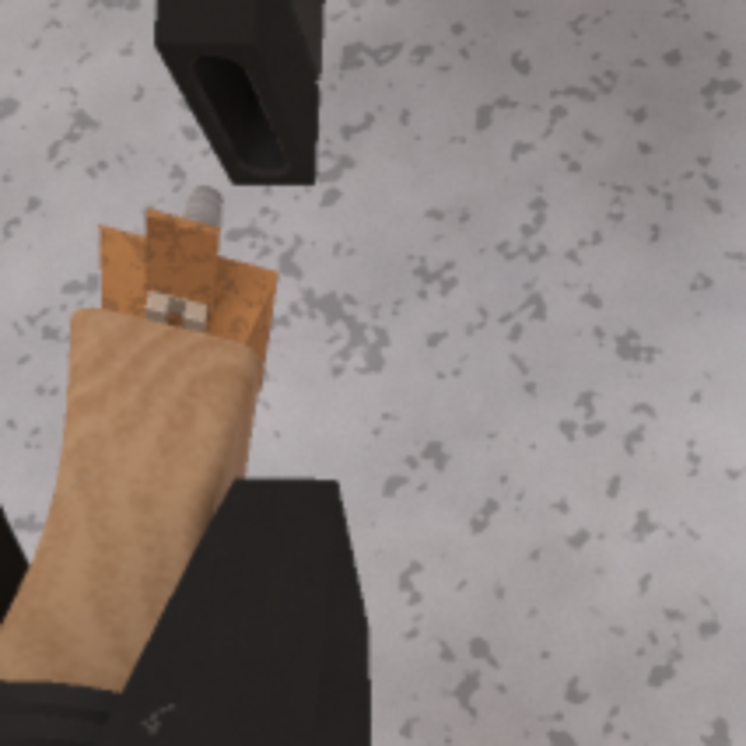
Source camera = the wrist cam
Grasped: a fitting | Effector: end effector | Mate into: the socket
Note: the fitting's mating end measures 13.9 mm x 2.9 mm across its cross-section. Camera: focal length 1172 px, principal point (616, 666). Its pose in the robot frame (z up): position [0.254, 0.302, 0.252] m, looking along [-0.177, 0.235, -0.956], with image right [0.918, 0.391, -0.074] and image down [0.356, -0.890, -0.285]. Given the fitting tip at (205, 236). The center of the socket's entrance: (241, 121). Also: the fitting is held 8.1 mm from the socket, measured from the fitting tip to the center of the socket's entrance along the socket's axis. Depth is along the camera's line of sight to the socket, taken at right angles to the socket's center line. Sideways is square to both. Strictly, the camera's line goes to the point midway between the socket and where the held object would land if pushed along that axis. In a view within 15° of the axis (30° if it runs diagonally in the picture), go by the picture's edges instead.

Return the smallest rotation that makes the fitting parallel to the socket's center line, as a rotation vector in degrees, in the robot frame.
[13, 6, 0]

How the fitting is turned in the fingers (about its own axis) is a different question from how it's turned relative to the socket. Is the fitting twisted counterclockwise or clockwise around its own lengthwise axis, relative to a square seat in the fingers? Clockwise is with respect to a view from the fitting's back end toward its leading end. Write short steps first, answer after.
Across its leading end, its midline runs from (190, 232) to (220, 240)
Square in the fingers, that would run from (190, 235) to (219, 236)
So it's rolled about 20° clockwise
So: clockwise

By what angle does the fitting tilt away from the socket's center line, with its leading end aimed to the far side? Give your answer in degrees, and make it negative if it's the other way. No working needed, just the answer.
+13

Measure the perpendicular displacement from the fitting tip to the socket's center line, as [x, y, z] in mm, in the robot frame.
[4.1, 1.2, 3.6]

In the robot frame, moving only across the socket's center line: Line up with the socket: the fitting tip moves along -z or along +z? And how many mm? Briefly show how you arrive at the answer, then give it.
Move right ≈ 2.3 mm, along [0.82, 0.39, -0.41]
Move to the far side ≈ -5.1 mm, along [-0.42, -0.06, -0.90]
z: 2.3 × -0.41 + -5.1 × -0.9 = 3.6 mm
So: +z, 3.6 mm

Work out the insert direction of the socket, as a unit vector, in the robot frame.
[-0.38, 0.92, 0.11]

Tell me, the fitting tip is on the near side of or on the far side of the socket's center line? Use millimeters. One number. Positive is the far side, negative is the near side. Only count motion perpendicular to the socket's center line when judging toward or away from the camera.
+5.1

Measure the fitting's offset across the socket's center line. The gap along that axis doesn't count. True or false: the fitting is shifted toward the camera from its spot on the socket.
False

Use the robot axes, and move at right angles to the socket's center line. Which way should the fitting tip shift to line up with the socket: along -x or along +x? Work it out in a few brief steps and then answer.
Move right ≈ 2.3 mm, along [0.82, 0.39, -0.41]
Move to the far side ≈ -5.1 mm, along [-0.42, -0.06, -0.90]
x: 2.3 × 0.82 + -5.1 × -0.42 = 4.0 mm
So: +x

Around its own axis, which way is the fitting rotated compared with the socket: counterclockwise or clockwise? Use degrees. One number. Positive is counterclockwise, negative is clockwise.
-20

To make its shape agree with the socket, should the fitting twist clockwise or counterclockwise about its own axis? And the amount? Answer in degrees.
counterclockwise, 20 degrees
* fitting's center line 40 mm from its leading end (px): (109, 660)
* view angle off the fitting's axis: 49 degrees
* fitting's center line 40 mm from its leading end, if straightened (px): (173, 698)
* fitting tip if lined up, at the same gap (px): (236, 210)
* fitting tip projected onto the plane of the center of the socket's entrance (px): (211, 150)
